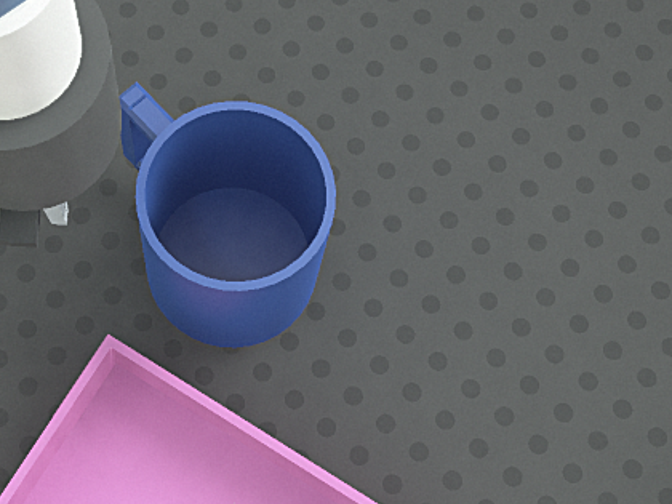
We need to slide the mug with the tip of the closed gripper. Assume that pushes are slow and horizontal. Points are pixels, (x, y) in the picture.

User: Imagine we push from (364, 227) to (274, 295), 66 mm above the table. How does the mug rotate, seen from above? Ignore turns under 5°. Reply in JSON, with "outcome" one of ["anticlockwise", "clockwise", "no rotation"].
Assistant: {"outcome": "clockwise"}
